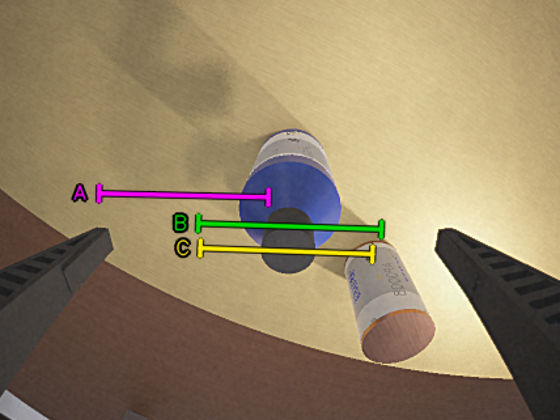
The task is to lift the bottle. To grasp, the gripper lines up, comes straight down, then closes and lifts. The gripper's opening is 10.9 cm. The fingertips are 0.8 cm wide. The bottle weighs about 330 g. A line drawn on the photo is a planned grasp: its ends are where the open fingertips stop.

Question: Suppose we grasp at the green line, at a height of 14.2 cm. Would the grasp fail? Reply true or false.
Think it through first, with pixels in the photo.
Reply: Open fingertips: (198, 223) and (381, 229)
Way in: clear.
The fingers overlap it by 2.6 cm from their tips.
Width at the pads: 2.7 cm
Once gripped, the pads press on it head-on.
Weight: about 330 g
Center of mass: (291, 185), 0.0 cm horizontally from the middle of where it's gripped
The pads can hold that.
Answer: false
